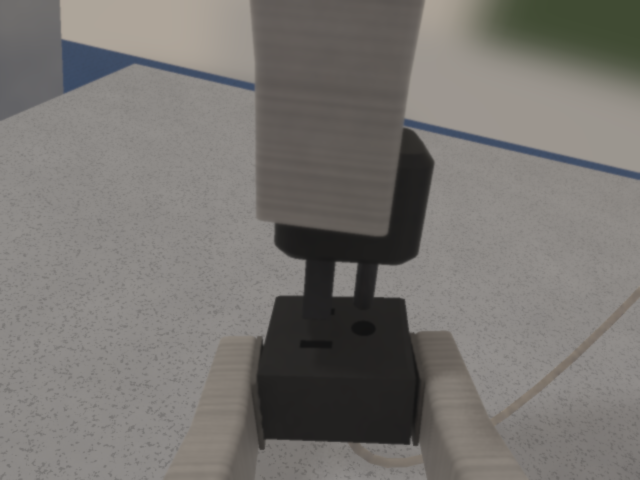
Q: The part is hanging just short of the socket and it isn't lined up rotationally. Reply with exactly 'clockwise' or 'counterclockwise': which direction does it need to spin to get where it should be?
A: clockwise

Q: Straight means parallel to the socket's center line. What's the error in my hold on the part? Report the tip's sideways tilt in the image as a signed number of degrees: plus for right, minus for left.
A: -5°

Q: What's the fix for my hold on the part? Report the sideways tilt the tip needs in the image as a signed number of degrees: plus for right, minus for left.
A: 5°

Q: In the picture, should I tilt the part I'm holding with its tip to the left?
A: No
